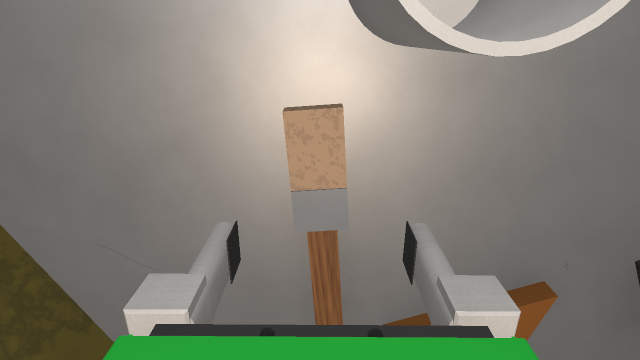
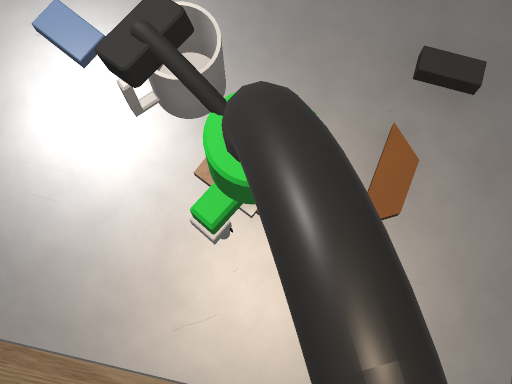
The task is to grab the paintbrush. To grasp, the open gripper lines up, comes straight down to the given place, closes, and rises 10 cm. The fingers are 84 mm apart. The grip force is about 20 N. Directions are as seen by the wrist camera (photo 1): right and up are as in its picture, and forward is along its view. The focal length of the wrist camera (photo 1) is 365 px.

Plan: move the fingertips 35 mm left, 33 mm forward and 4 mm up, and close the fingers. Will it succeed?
No

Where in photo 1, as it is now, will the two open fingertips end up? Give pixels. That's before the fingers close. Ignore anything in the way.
(193, 224) and (333, 224)

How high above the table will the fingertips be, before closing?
8 mm

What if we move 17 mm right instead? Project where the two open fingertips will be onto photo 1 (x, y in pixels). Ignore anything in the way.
(271, 240) and (437, 241)

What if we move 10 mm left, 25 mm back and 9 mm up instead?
(205, 230) and (395, 230)
